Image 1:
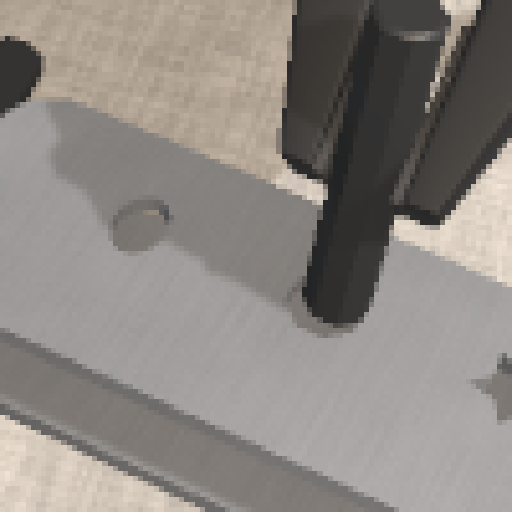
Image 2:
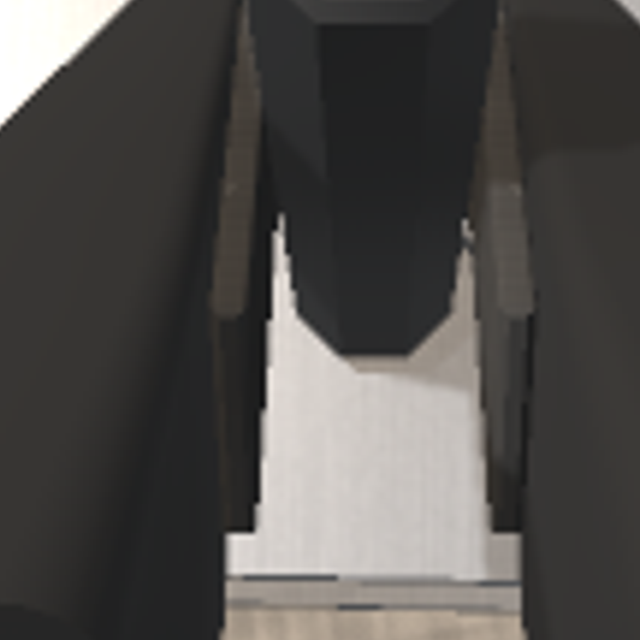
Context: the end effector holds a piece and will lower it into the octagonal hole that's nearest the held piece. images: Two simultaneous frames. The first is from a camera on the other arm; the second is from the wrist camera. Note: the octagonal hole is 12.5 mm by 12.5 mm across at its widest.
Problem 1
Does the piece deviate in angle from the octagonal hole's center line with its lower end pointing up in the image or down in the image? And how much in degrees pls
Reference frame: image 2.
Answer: 0°
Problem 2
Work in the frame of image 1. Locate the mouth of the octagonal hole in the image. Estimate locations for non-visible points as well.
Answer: (324, 305)
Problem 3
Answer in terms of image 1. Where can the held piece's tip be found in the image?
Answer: (335, 301)
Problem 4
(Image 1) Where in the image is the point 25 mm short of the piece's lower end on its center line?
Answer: (362, 200)
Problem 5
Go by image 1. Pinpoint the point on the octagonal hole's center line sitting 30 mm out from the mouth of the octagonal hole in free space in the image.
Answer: (355, 182)
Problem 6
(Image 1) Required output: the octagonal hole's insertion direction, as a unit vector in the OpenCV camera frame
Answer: [-0.09, 0.58, 0.81]
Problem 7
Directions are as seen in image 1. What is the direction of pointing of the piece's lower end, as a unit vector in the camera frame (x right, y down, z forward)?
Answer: [-0.09, 0.58, 0.81]
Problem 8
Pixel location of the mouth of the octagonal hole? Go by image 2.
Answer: (395, 287)
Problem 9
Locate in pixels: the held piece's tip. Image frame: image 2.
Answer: (373, 286)
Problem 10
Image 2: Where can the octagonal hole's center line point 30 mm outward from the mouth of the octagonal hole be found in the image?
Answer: (400, 157)
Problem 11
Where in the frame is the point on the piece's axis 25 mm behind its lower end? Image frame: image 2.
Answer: (373, 181)
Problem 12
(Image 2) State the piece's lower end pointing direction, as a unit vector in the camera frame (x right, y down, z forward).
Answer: [0.00, 0.31, 0.95]
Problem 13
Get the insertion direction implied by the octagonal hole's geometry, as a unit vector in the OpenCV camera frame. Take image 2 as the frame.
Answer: [0.00, 0.31, 0.95]
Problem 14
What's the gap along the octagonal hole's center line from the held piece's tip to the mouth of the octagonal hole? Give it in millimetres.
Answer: 2 mm
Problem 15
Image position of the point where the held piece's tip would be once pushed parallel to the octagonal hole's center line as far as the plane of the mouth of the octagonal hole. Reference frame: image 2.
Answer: (373, 291)
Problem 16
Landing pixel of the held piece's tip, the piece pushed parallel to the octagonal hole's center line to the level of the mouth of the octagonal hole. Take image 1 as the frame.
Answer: (334, 307)
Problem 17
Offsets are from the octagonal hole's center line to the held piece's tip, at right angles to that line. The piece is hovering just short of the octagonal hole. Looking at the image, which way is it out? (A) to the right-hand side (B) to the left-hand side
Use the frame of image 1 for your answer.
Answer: A
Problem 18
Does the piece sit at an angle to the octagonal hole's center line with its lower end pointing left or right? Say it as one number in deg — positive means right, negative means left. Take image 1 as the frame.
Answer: 0
